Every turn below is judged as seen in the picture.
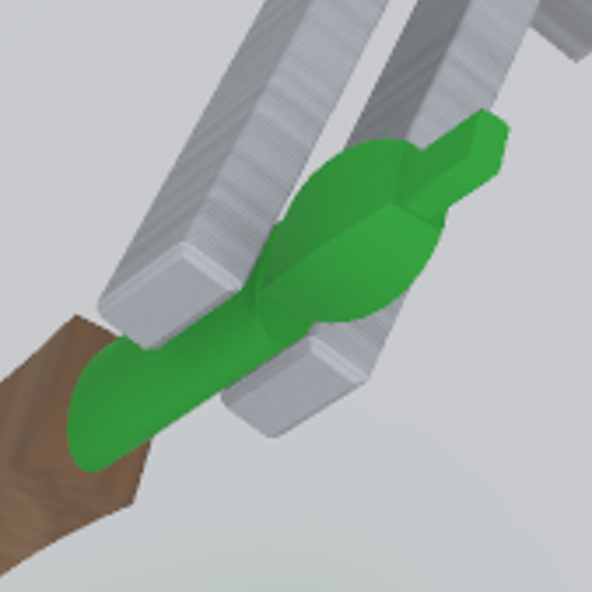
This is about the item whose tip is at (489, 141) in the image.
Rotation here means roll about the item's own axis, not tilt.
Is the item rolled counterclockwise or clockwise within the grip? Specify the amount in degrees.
Counterclockwise, 10°
